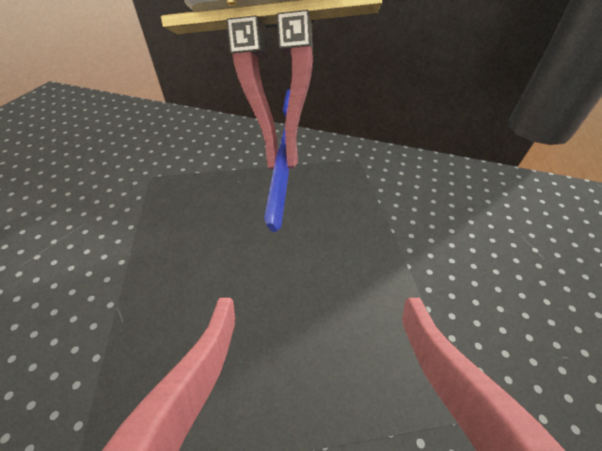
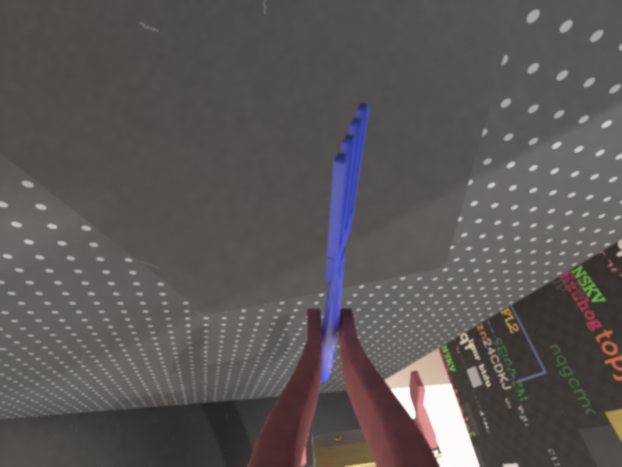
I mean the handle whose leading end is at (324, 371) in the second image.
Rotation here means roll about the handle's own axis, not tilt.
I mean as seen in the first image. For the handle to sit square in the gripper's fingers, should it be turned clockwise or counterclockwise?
clockwise
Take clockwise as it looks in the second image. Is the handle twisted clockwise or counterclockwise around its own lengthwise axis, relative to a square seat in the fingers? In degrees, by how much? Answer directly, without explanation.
clockwise, 18 deg
